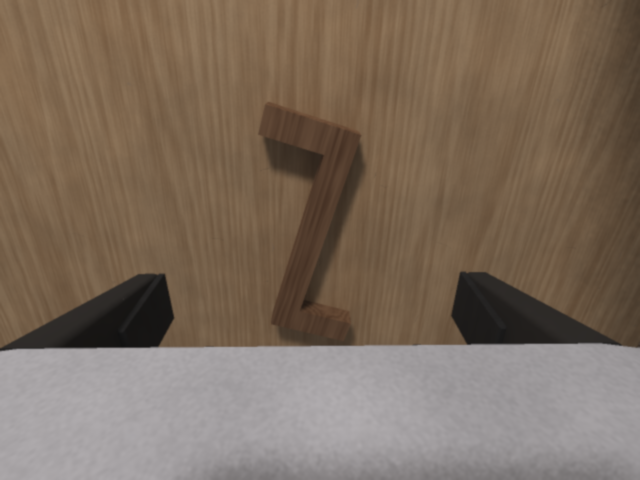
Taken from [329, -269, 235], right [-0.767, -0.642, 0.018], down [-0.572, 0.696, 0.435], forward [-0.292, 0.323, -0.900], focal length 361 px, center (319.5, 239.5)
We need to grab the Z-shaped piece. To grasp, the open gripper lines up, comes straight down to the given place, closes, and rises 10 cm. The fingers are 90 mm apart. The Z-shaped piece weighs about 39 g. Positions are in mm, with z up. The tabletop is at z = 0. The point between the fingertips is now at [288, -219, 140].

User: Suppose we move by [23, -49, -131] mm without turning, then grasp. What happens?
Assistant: A finger catches its edge, and pushes it aside.

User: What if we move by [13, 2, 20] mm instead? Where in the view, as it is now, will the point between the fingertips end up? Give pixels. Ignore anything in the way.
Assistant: [270, 316]

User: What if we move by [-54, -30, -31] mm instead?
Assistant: [460, 273]

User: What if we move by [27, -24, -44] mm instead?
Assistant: [297, 151]

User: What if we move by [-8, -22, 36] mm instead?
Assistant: [408, 346]
